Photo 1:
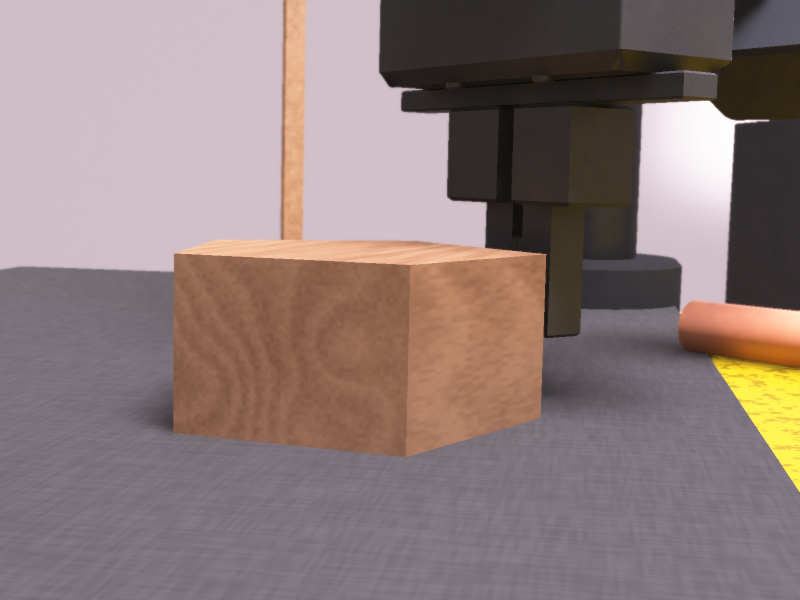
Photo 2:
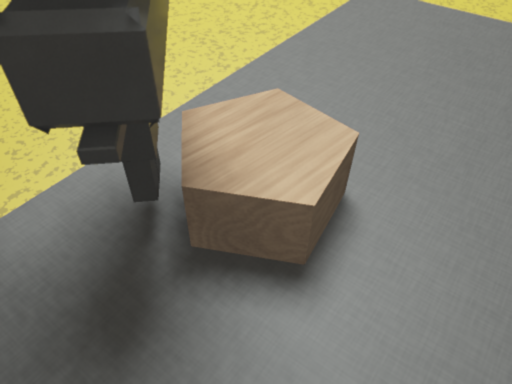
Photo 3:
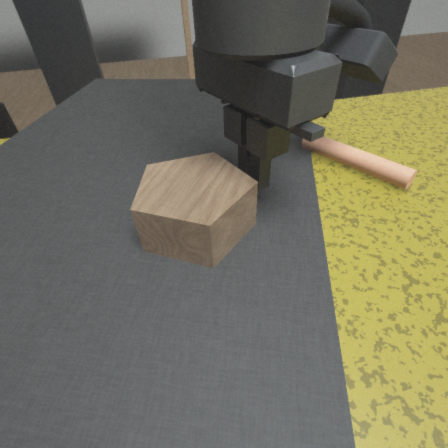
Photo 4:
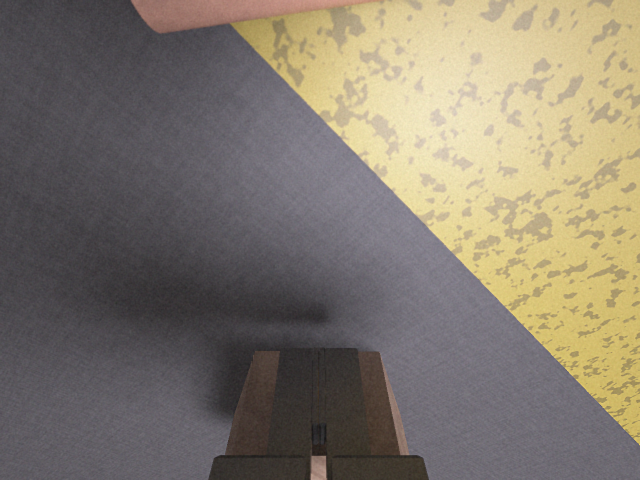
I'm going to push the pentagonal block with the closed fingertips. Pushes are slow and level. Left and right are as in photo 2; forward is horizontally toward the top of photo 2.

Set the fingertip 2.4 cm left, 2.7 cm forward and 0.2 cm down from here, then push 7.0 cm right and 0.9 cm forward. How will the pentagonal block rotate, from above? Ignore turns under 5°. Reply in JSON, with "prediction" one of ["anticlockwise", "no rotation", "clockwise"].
{"prediction": "clockwise"}
